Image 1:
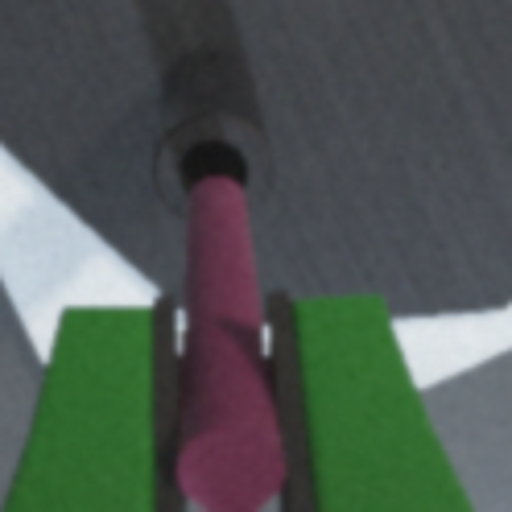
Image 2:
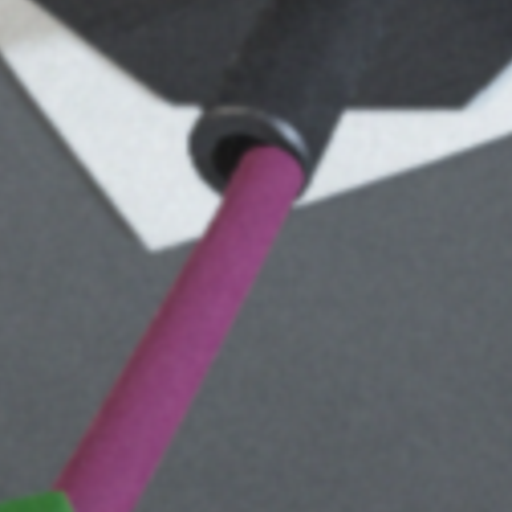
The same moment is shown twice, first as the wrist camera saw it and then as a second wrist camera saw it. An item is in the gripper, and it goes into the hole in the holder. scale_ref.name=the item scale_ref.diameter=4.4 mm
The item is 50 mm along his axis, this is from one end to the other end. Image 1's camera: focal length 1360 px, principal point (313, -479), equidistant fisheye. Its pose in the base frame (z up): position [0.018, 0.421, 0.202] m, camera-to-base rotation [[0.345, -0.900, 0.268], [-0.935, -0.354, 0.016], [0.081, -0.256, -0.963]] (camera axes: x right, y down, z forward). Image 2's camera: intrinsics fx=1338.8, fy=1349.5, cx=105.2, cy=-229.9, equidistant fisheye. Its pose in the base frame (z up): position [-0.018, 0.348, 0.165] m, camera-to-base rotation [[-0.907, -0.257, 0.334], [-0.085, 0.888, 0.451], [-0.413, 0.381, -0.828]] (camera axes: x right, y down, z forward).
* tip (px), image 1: (216, 203)
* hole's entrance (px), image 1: (213, 172)
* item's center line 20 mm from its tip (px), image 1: (220, 277)
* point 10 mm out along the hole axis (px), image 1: (214, 202)
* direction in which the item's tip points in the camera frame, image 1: [-0.08, 0.26, 0.96]
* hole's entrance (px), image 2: (247, 163)
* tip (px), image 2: (272, 172)
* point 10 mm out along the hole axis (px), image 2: (195, 256)
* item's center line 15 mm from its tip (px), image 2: (192, 320)
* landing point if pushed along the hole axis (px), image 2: (277, 162)
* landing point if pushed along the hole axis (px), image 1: (216, 200)
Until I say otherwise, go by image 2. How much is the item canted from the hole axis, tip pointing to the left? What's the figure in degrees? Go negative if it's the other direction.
0
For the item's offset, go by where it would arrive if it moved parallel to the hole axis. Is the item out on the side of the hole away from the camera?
No
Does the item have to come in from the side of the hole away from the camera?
No
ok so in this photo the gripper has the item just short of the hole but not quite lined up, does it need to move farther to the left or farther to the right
farther to the left
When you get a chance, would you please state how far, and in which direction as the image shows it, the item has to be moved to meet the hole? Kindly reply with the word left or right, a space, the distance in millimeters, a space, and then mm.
left 1.9 mm
